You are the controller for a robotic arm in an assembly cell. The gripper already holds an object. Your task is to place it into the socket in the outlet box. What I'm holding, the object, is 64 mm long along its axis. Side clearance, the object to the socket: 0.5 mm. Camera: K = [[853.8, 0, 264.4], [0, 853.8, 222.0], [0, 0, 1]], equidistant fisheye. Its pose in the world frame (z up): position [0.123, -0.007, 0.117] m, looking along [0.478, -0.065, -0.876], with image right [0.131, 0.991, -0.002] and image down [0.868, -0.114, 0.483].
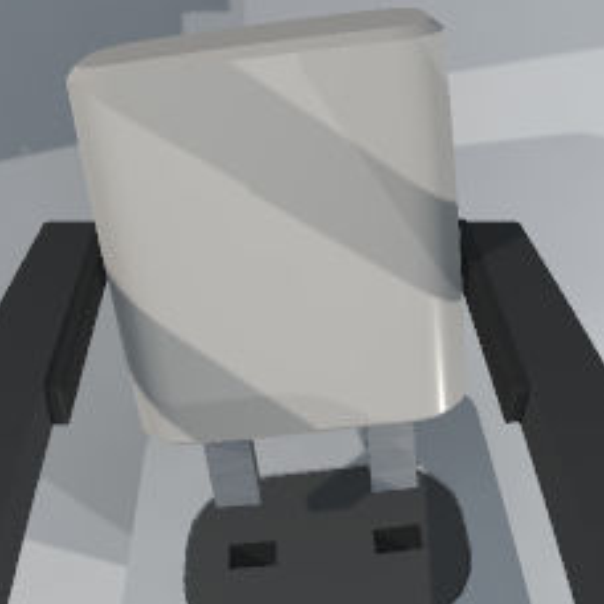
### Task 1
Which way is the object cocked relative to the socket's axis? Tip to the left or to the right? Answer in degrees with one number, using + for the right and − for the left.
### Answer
-1
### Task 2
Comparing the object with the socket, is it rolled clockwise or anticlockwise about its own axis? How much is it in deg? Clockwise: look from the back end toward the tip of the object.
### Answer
0 degrees
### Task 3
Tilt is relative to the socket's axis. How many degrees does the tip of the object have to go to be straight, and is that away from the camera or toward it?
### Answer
8°, away from the camera
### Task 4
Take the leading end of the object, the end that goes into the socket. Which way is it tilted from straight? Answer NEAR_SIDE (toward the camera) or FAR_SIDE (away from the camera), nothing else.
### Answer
NEAR_SIDE
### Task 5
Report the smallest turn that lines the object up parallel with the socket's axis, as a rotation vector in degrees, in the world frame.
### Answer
[0, 8, 1]
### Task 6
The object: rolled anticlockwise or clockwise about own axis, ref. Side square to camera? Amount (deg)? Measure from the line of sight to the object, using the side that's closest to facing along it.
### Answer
clockwise, 3 degrees
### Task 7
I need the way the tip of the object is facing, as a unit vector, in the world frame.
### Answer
[0.99, 0.01, 0.15]
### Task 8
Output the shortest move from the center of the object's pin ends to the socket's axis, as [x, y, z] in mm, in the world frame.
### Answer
[0.0, 0.0, 0.9]
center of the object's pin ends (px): (316,492)
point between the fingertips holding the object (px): (282,233)
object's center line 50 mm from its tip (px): (269,152)
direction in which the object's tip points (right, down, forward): [0.14, 0.93, 0.34]
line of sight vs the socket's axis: 39 degrees
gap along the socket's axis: 11.7 mm
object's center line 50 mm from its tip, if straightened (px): (263,176)
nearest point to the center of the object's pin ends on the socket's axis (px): (316,497)
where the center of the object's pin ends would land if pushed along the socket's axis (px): (324,543)
